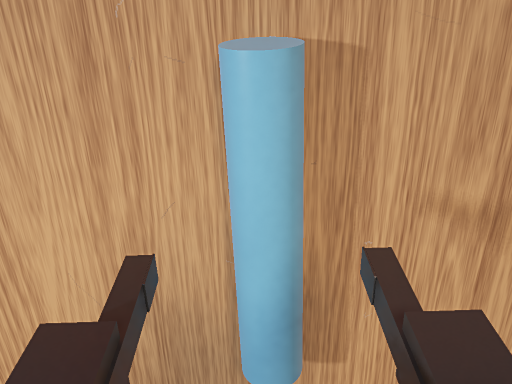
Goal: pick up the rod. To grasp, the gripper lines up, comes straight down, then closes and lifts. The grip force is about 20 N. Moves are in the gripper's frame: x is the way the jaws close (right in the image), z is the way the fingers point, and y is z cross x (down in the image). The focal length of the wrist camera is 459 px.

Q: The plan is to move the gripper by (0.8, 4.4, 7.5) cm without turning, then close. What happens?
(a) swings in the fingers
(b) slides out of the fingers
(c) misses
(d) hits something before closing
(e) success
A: b

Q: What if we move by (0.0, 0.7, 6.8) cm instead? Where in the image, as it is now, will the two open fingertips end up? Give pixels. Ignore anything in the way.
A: (185, 191) and (327, 186)

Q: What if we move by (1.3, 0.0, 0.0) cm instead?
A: (197, 265) and (401, 258)

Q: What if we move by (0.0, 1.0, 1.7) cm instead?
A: (168, 261) and (348, 255)

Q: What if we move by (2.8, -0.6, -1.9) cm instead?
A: (241, 285) and (478, 277)
